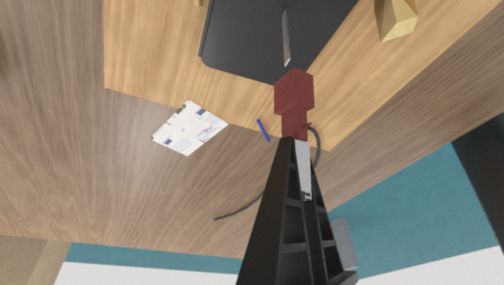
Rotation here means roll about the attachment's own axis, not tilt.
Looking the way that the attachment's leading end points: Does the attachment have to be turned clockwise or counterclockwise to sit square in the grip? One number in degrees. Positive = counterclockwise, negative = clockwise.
-29
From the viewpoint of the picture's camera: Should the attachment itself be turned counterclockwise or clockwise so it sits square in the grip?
Clockwise
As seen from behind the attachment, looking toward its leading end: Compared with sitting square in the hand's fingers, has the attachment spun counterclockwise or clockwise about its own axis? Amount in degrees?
29° counterclockwise
